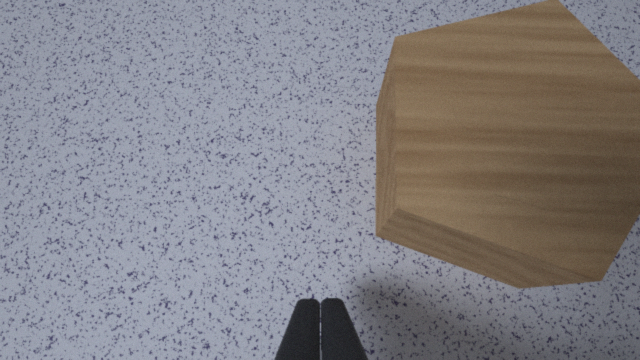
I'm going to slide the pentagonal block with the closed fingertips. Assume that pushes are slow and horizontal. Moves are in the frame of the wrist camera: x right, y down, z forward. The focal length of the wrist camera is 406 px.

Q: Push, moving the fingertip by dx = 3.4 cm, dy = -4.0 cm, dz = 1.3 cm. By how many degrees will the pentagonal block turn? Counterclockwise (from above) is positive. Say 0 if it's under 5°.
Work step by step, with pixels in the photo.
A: The push goes from (320, 312) to (431, 167).
In the photo, it goes mostly up.
The center of mass is at (494, 150). Projected to the push's height, it's at (502, 142).
The push's line passes left of the center of mass.
Pushing up, left of the center of mass, turns it clockwise.
Answer: -9
